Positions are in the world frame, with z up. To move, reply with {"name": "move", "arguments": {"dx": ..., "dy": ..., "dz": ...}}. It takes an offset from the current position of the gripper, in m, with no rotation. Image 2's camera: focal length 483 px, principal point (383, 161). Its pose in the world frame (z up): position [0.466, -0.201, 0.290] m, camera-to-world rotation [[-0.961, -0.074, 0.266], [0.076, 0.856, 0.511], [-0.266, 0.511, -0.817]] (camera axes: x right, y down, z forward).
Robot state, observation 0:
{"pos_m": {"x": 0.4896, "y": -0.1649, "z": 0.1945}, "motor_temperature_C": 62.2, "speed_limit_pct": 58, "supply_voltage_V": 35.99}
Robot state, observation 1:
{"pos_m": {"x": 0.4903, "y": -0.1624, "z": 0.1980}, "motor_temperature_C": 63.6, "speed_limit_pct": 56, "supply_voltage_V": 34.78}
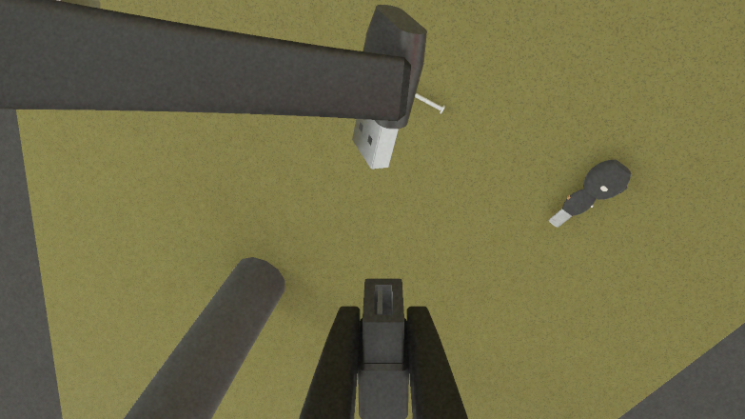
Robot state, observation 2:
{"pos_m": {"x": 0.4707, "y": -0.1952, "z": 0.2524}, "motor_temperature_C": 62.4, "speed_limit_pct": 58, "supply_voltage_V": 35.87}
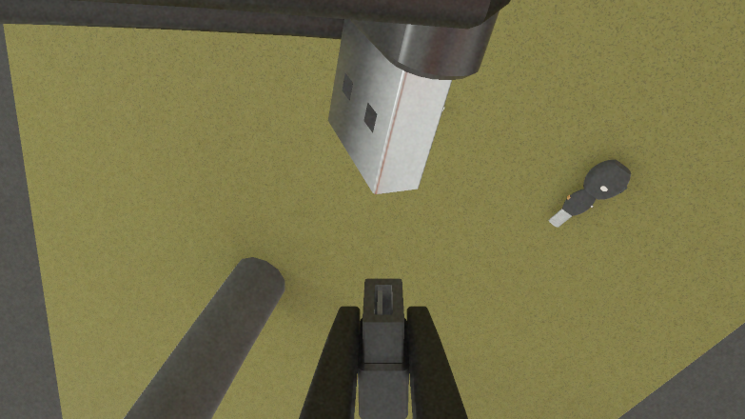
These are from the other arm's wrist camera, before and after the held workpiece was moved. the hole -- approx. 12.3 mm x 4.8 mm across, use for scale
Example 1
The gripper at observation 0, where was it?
{"x": 0.4896, "y": -0.1649, "z": 0.1945}

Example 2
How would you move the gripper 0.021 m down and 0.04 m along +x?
{"name": "move", "arguments": {"dx": 0.0400, "dy": 0.0000, "dz": -0.0210}}
